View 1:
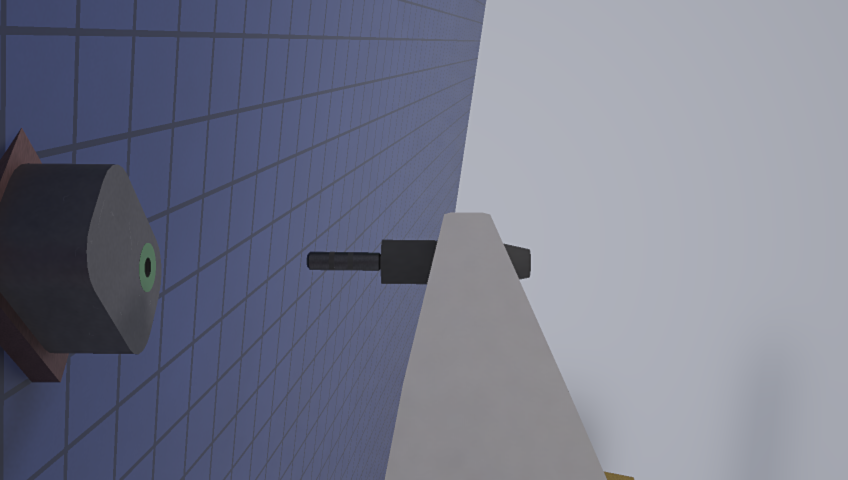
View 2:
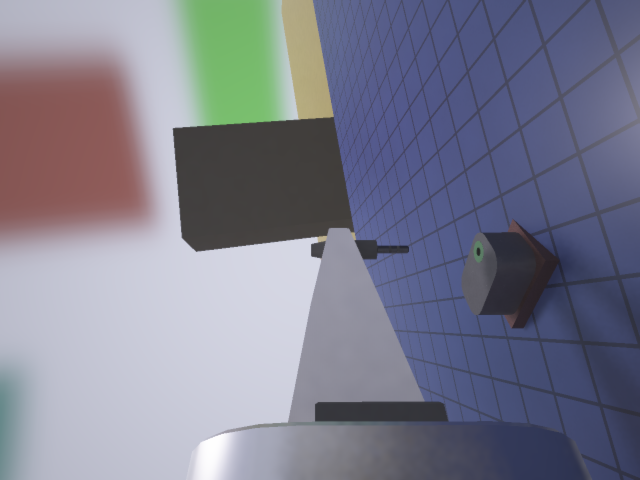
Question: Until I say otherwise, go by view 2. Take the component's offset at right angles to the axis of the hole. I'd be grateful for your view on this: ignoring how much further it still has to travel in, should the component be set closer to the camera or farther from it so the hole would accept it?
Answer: closer
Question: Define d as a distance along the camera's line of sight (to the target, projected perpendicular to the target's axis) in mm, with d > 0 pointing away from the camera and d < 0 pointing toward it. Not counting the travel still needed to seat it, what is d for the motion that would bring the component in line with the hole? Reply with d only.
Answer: -1.5
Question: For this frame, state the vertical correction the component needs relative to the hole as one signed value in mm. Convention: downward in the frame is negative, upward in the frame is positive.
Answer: -1.3 mm
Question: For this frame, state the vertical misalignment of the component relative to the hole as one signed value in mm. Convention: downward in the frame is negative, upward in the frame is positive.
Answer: +1.3 mm
